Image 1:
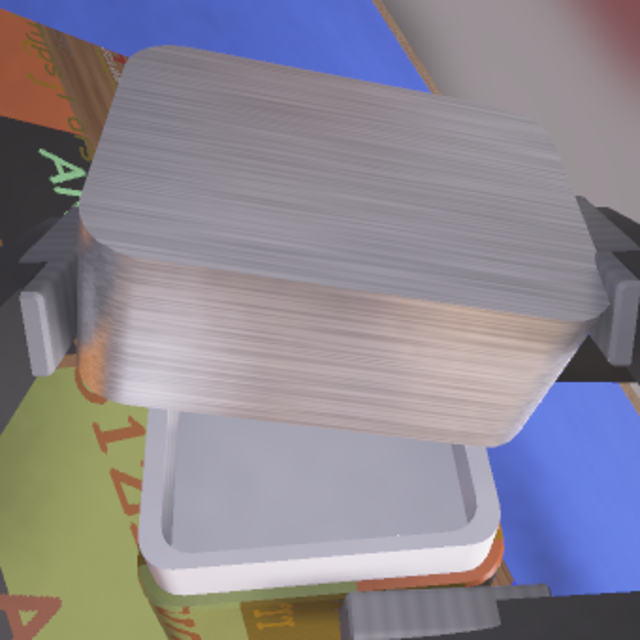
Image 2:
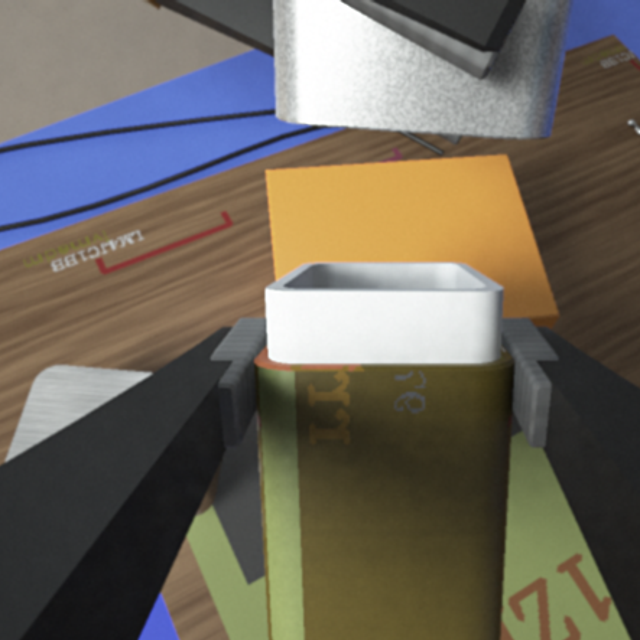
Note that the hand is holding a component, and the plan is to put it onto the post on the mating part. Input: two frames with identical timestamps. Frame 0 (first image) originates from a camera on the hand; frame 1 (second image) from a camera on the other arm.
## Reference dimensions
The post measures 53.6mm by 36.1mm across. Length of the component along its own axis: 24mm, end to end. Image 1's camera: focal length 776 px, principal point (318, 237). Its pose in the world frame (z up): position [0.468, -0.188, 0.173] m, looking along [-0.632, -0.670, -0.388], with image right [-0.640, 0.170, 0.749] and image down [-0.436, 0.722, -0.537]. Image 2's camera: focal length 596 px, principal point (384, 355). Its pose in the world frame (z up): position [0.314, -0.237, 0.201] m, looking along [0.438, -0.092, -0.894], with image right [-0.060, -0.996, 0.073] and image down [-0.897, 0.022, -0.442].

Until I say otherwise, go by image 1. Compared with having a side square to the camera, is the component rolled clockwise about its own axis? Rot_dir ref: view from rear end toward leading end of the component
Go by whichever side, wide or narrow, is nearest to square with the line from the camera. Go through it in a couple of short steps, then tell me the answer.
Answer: Across its leading end, its midline runs from (98, 274) to (503, 332)
Square to the camera, that would run from (113, 241) to (507, 368)
So it's rolled about 13° anticlockwise
Answer: No

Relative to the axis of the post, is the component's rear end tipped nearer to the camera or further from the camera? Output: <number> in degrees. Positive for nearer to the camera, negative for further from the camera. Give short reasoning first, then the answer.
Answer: If it were straight, the component would be seen about 38° from end-on
It's seen about 43° from end-on
Its rear end leans 43 - 38 = 5° further from the camera, so its leading end points nearer to the camera
Answer: -5

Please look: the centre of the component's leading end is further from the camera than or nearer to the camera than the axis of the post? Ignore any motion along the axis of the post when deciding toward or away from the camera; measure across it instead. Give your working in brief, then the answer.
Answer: Image 1: leading end at (309, 304), post at (314, 442)
Image 2: leading end at (417, 113), post at (384, 273)
Let g be the gap along the axis, d the offset away from image 1's camera, and s the offset to the right in image 1
s ≈ 0.1 mm
In image 1 it looks 18.3 mm out along the axis: 0.47 g + 0.88 d = 18.3
In image 2 it looks 28.0 mm out along the axis: 1.0 g - 0.1 s = 28.0
Solving: g = 28.0 mm, d = 5.8 mm
Answer: Further

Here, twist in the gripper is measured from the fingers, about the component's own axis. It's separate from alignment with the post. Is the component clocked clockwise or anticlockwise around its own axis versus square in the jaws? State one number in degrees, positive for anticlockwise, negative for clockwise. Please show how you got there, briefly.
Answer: Across its leading end, its midline runs from (98, 274) to (503, 332)
Square in the fingers, that would run from (98, 273) to (503, 333)
So it's rolled about 0°
Answer: 0

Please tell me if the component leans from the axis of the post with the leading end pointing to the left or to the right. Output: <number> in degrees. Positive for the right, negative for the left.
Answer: -14

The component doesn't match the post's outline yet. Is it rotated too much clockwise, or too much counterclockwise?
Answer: It's rotated too much clockwise.

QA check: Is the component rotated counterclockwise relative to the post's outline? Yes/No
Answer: No
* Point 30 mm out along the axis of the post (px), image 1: (309, 330)
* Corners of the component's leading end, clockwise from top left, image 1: (124, 180), (481, 238), (532, 454), (63, 398)
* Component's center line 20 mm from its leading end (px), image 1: (344, 195)
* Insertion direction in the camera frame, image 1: [0.02, 0.68, 0.73]
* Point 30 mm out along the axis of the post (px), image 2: (384, 102)
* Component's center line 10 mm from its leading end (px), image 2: (422, 49)
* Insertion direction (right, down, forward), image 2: [0.00, 0.97, 0.23]
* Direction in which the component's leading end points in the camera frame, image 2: [-0.06, 0.89, 0.46]
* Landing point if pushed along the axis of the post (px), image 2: (415, 273)
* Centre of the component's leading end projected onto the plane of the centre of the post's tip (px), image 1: (313, 410)

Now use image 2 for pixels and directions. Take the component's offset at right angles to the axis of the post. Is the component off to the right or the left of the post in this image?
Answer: The right
